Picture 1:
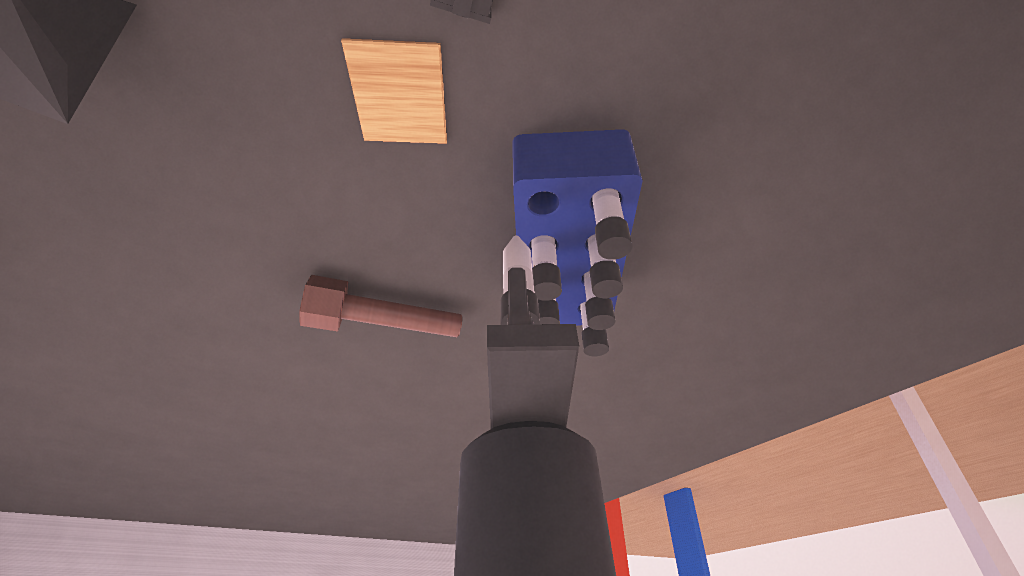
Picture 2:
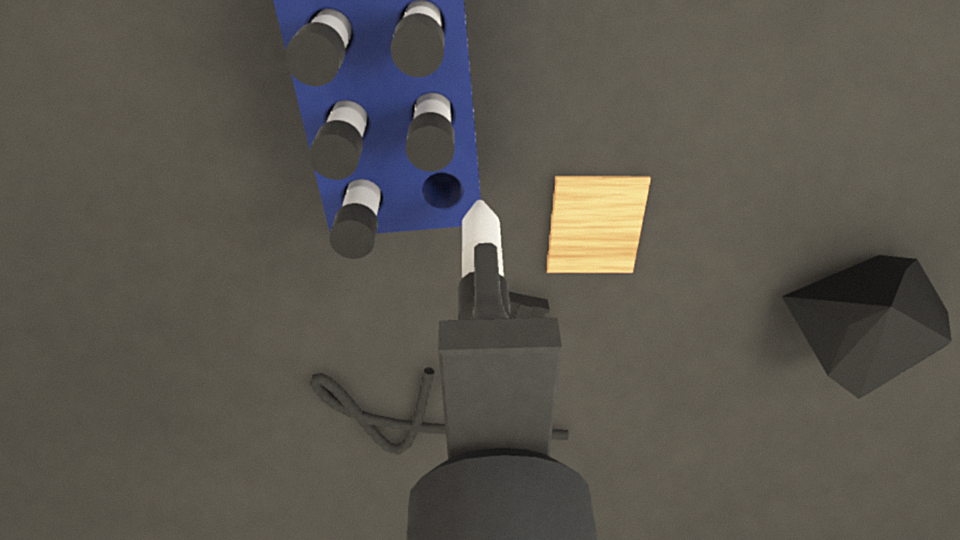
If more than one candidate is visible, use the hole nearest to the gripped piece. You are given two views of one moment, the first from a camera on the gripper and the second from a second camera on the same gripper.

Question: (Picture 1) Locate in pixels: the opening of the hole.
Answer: [543, 204]

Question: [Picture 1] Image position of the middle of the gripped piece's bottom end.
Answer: [516, 238]

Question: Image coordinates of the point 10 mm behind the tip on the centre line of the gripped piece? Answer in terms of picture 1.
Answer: [516, 254]

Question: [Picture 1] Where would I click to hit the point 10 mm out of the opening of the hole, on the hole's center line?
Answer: [545, 221]

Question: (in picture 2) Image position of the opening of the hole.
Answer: [442, 191]

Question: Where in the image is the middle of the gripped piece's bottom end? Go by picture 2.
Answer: [479, 203]

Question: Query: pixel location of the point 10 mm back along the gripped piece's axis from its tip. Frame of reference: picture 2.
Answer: [480, 224]

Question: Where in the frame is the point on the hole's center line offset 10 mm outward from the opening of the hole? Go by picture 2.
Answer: [441, 206]

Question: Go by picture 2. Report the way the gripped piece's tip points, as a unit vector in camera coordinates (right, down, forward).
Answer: [-0.02, -0.69, 0.73]

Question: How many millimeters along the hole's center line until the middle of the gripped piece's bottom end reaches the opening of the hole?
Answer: 16 mm

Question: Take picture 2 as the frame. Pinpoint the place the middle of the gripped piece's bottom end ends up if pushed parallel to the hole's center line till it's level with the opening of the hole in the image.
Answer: [478, 180]

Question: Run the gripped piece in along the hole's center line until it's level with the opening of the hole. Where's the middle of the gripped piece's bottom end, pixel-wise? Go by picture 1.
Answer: [515, 210]

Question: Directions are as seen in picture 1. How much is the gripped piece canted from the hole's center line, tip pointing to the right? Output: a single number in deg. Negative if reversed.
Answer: -1

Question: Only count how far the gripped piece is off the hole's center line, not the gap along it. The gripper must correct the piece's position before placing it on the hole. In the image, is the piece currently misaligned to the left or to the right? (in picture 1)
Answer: To the left

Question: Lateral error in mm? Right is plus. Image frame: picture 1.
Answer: -12 mm

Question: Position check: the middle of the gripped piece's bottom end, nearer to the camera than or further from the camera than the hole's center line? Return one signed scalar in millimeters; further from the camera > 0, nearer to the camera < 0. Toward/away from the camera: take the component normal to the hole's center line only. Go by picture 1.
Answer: 3

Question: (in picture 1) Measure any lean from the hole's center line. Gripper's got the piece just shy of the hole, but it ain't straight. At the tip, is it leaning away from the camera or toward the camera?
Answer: Away

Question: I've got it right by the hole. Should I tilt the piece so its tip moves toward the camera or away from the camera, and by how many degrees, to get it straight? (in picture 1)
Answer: Tip toward the camera, 9°
